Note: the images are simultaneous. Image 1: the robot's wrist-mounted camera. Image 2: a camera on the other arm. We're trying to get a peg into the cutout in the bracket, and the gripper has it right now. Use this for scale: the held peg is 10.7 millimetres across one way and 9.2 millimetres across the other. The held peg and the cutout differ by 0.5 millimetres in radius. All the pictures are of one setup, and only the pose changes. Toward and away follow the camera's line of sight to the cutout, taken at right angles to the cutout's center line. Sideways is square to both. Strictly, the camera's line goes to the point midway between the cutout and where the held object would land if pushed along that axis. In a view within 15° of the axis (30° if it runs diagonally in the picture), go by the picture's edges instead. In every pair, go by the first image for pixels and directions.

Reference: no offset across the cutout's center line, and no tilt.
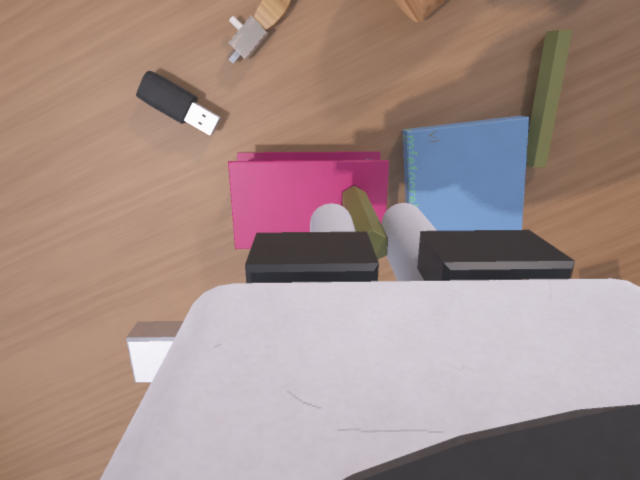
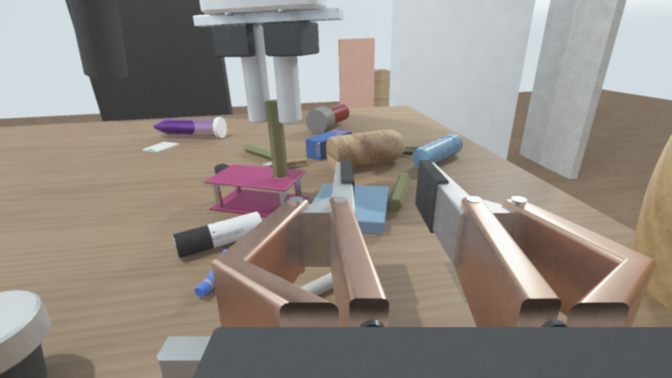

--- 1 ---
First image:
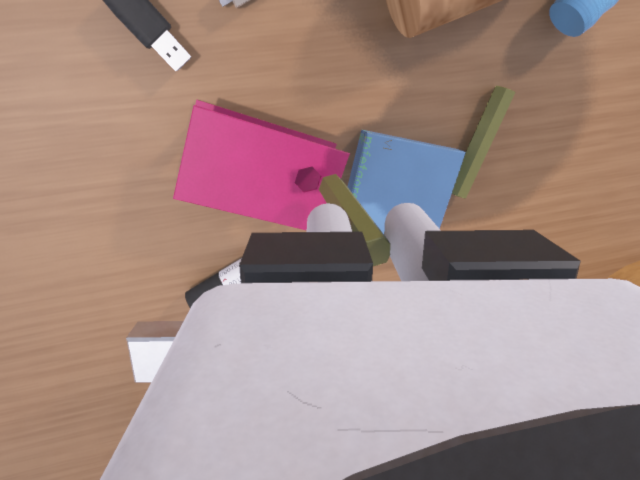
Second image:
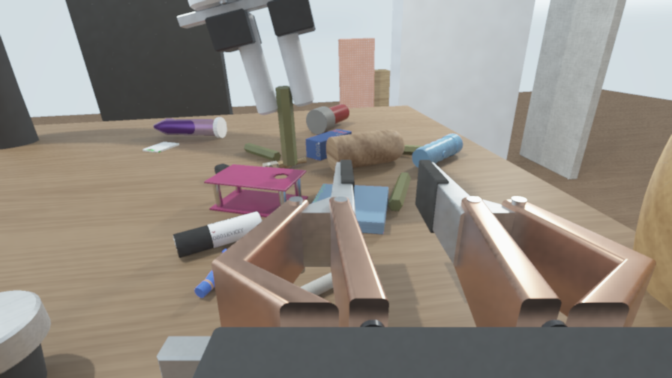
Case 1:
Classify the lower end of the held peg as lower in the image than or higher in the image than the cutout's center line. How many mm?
Lower, 0.5 mm
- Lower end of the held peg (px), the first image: (331, 185)
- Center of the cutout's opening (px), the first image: (307, 179)
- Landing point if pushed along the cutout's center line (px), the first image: (325, 179)
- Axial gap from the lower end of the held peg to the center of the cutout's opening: 9.4 mm

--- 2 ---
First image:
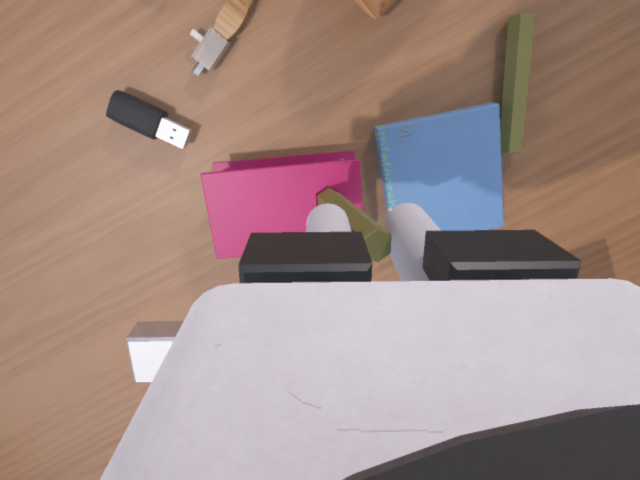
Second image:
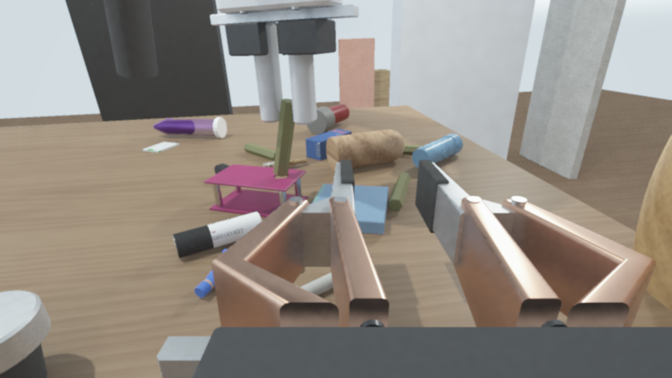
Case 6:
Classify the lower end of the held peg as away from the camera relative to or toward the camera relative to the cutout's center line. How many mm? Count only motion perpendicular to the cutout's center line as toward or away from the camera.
0.0 mm
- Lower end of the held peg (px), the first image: (328, 200)
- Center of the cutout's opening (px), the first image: (328, 199)
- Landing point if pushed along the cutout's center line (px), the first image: (328, 199)
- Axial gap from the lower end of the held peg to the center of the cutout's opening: 1.7 mm
